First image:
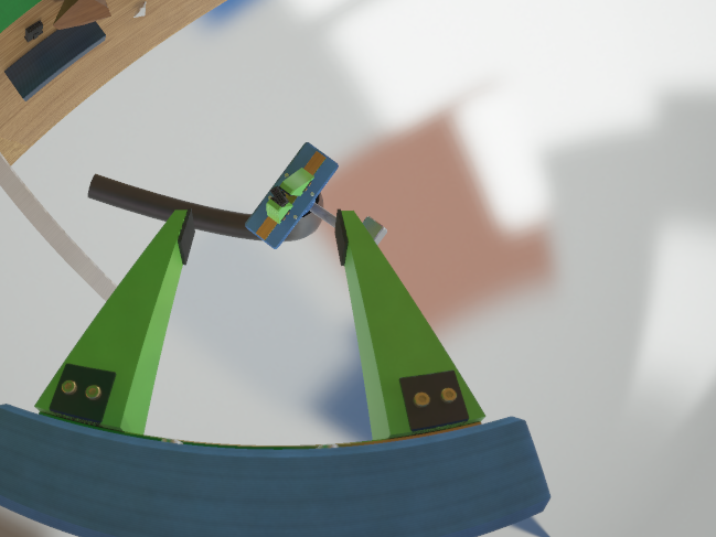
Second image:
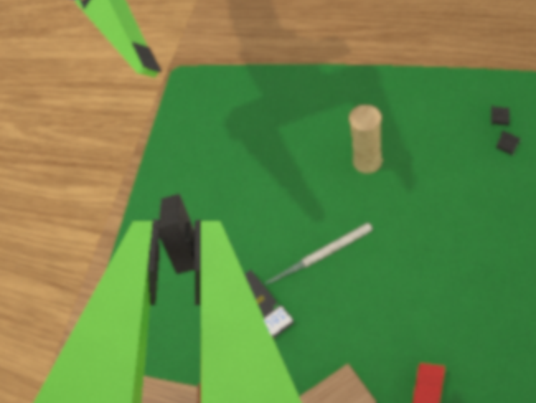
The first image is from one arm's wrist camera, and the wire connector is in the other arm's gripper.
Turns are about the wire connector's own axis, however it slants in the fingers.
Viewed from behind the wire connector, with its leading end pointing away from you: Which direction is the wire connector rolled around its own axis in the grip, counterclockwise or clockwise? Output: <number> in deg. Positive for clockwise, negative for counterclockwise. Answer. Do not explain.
-18
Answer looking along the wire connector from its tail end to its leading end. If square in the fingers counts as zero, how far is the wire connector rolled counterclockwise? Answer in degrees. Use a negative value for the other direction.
18
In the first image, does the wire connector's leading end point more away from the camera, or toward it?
Toward
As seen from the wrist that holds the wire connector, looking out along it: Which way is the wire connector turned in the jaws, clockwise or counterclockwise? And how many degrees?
18° counterclockwise
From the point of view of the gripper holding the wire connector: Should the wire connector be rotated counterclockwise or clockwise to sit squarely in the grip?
Clockwise
